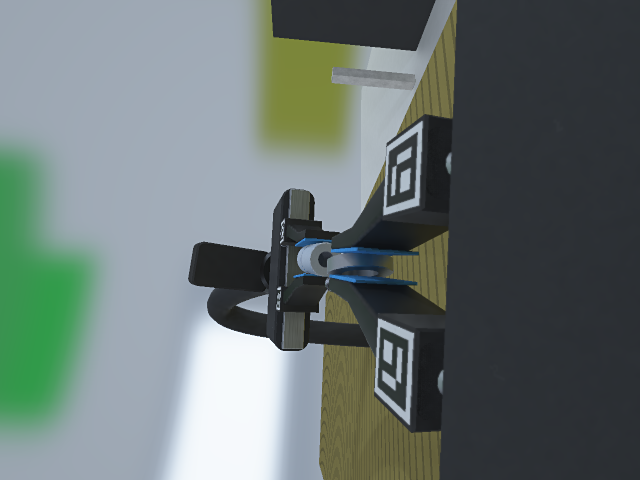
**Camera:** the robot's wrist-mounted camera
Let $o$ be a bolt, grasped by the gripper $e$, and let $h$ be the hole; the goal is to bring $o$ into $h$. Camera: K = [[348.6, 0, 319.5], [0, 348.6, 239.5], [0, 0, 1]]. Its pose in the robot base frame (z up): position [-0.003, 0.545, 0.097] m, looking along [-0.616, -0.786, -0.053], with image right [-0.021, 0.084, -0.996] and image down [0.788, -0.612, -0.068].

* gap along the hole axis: 1.68 cm
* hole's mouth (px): (326, 259)

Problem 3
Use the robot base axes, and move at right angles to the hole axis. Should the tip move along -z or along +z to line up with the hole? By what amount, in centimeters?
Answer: -z, 0.06 cm
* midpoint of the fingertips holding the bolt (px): (355, 264)
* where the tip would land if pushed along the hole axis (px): (323, 281)
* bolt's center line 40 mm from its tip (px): (363, 264)

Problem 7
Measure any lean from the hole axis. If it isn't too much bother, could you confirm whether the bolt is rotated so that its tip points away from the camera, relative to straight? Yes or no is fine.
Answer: Yes

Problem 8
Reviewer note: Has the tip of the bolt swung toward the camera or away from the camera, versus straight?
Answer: The tip has swung 3° away from the camera.

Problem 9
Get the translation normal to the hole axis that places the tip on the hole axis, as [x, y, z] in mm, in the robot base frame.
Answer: [-9.4, 6.3, -0.6]

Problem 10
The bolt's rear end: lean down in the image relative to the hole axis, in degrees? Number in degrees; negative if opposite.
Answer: -14

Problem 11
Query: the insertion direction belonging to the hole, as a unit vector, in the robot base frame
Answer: [-0.55, -0.81, 0.20]

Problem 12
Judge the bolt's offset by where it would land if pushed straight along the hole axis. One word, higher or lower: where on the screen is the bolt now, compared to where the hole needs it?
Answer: lower

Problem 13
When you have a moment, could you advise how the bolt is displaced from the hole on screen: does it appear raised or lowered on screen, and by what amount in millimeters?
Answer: Lowered, 11.3 mm

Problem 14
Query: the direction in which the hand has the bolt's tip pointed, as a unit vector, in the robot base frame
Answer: [-0.34, -0.93, 0.17]
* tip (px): (333, 284)
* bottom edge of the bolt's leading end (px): (332, 292)
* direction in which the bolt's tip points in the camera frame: [-0.24, 0.29, 0.93]
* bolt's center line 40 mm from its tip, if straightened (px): (366, 292)
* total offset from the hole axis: 1.13 cm
